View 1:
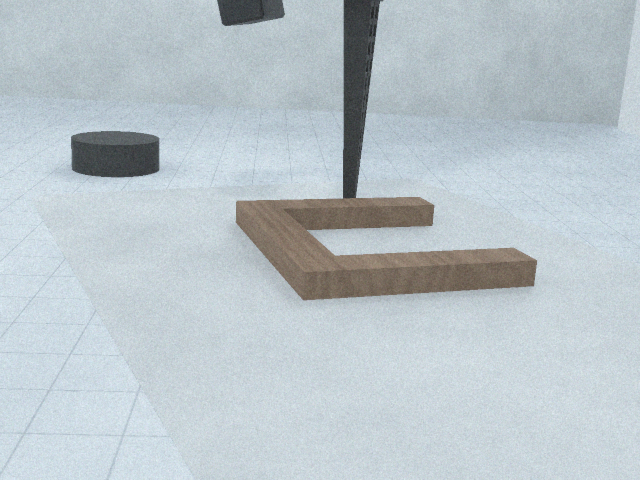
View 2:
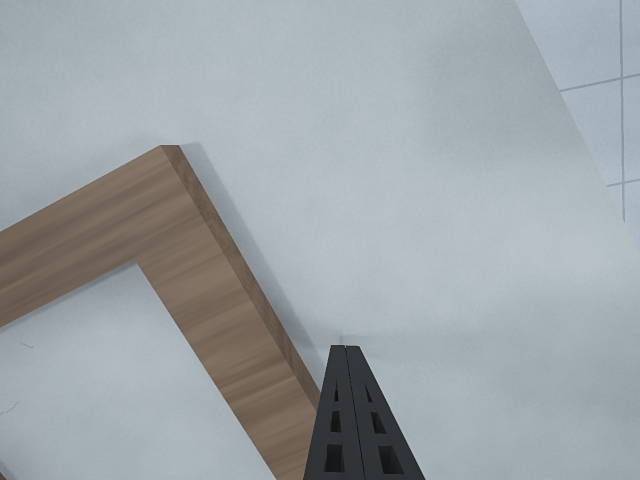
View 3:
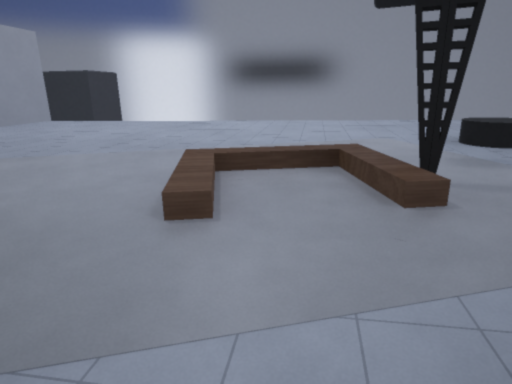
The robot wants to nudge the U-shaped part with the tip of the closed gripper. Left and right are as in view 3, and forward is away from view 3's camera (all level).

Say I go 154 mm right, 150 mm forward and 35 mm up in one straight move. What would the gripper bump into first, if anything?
Nothing
